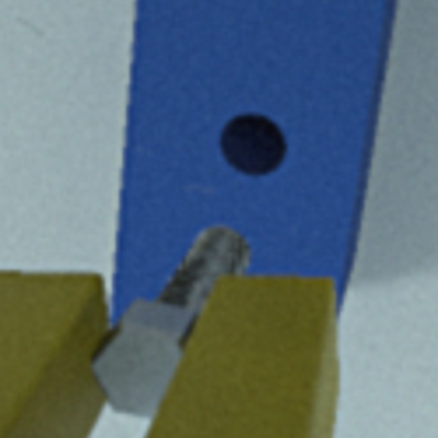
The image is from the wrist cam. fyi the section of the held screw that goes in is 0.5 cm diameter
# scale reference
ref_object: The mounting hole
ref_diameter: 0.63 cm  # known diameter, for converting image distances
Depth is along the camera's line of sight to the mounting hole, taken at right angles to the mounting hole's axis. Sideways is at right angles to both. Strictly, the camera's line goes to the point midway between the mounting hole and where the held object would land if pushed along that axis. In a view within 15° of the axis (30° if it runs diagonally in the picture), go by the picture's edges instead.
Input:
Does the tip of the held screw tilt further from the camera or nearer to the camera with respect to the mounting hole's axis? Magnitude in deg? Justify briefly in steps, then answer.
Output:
Tip at (223, 251)
20 mm back along its center line: (154, 362)
If it were straight, that would be at (171, 362)
The difference has a component of 7.1 px further from the camera
At about 11.61 px/mm, that's 7.1 / 11.61 = 0.6 mm
Its back end leans asin(0.6 / 20) = 2° that way, so its tip points nearer to the camera
So: nearer, 2 degrees

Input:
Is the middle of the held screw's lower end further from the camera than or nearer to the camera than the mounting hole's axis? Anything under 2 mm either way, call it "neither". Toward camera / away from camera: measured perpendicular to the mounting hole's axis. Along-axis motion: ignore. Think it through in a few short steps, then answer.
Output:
Tip at (223, 251), mounting hole at (253, 144)
Gap along the axis ≈ 15.7 mm
Pushed straight in, it lands at (255, 182)
Its miss has a component of 33.0 px further from the camera
Scale that way ≈ 9.74 px/mm
Offset = 33.0 / 9.74 = 3.4 mm
So: further

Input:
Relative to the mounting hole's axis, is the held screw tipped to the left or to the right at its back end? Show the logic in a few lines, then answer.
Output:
Tip at (223, 251)
20 mm back along its center line: (154, 362)
If it were straight, that would be at (171, 362)
The difference has a component of 15.4 px to the left
At about 13.88 px/mm, that's 15.4 / 13.88 = 1.1 mm
Its back end leans asin(1.1 / 20) = 3° that way, so its tip points to the right
So: left

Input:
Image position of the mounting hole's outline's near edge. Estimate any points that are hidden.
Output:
(266, 116)

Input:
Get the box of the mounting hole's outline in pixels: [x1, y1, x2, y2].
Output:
[219, 113, 286, 176]

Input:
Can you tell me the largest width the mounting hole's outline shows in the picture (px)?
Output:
69 px

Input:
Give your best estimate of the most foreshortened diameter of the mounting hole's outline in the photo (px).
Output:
61 px

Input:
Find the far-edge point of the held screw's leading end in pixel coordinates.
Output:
(212, 273)

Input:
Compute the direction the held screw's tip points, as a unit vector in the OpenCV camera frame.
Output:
[0.06, -0.47, 0.88]
